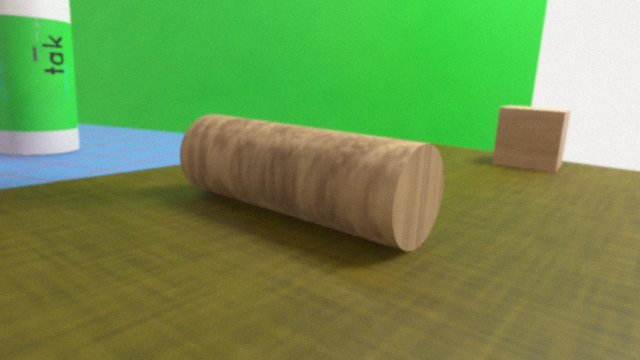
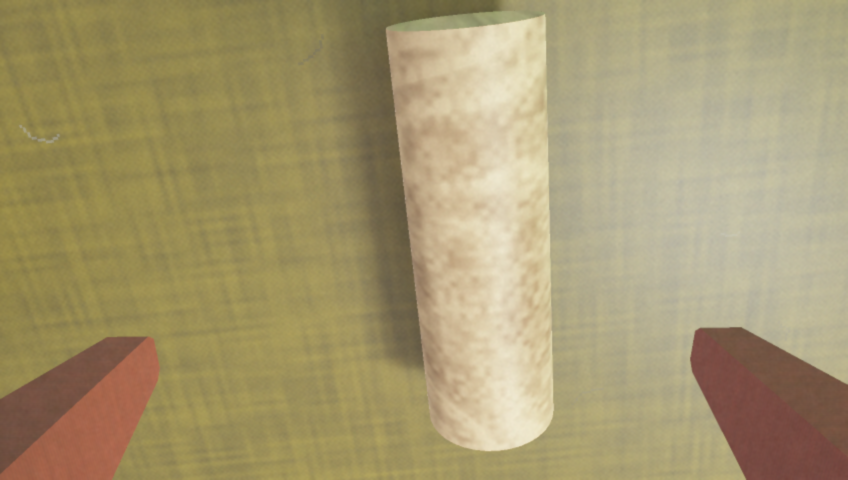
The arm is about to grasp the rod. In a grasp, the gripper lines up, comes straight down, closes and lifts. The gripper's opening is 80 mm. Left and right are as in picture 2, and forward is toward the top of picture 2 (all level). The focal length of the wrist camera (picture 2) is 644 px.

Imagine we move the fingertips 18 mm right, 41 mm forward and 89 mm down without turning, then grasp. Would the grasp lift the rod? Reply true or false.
true

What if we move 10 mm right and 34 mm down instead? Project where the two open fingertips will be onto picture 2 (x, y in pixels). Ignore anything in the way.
(270, 257) and (674, 251)

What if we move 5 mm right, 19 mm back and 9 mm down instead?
(222, 418) and (684, 411)

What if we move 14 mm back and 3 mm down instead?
(176, 416) and (672, 409)

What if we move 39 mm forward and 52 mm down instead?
(221, 42) and (623, 36)

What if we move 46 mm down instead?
(236, 234) and (609, 229)

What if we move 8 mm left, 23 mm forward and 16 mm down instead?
(117, 174) and (624, 167)

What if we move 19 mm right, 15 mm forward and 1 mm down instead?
(278, 260) and (844, 251)
